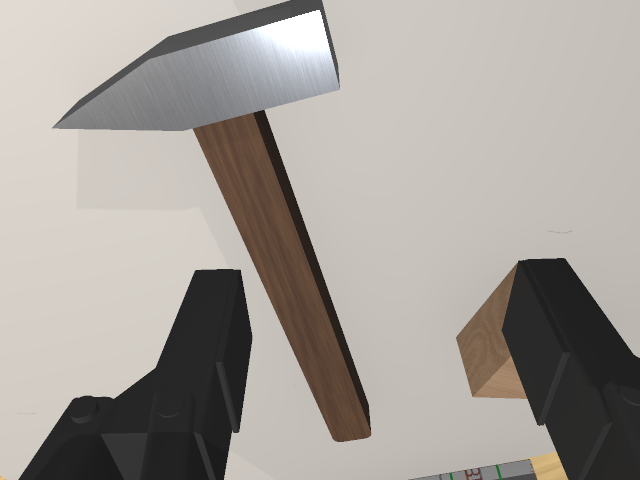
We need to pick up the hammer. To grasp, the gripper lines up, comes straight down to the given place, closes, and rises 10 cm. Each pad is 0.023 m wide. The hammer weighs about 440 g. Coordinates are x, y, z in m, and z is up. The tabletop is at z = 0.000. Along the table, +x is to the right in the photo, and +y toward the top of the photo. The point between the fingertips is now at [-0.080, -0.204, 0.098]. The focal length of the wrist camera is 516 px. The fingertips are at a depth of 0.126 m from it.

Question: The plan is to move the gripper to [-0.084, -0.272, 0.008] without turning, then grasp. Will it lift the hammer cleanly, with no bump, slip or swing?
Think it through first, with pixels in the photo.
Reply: Open fingertips: [272, 274] and [410, 270]
Their height above the table: 0.008 m
Way in: a finger hits the hammer at [271, 302].
Answer: No
